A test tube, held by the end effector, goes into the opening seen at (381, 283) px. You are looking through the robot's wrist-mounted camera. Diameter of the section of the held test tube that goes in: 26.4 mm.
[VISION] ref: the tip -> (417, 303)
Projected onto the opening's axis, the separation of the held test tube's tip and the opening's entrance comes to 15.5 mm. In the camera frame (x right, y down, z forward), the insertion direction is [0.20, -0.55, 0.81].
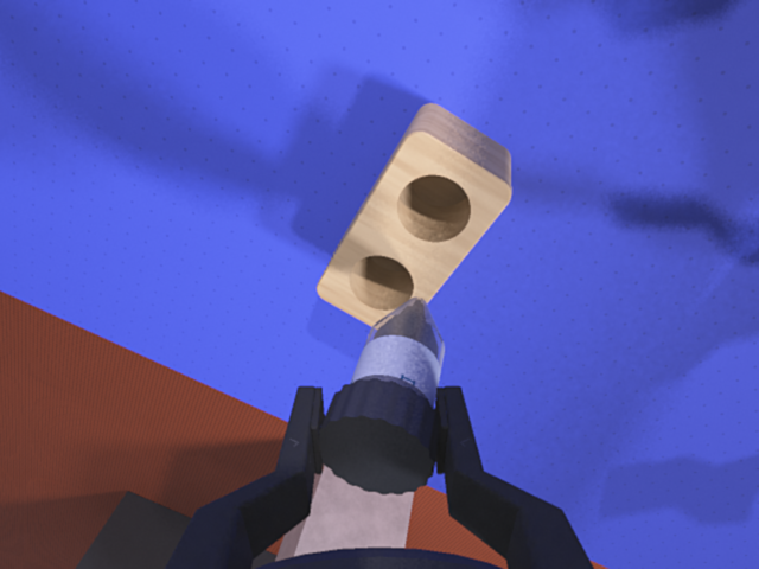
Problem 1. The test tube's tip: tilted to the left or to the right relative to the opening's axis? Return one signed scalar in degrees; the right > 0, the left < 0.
1
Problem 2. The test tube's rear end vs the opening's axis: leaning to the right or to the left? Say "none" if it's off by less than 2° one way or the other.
none
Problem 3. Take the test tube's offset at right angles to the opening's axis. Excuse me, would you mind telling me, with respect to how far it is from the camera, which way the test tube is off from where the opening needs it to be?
Too near the camera
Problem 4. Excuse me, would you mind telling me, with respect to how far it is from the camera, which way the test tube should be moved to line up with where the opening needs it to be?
Farther from the camera
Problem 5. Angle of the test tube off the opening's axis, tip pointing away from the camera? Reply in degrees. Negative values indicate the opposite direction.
-1
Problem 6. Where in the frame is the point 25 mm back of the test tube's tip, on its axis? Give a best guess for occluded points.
(405, 347)
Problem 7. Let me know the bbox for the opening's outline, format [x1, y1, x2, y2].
[349, 255, 413, 310]
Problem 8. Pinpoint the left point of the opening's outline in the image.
(349, 274)
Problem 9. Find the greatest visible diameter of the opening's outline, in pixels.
66
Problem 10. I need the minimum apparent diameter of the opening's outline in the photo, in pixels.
53
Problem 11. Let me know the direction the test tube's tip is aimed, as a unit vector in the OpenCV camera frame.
[0.23, -0.57, 0.79]
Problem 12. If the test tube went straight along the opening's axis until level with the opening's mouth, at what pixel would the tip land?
(423, 281)
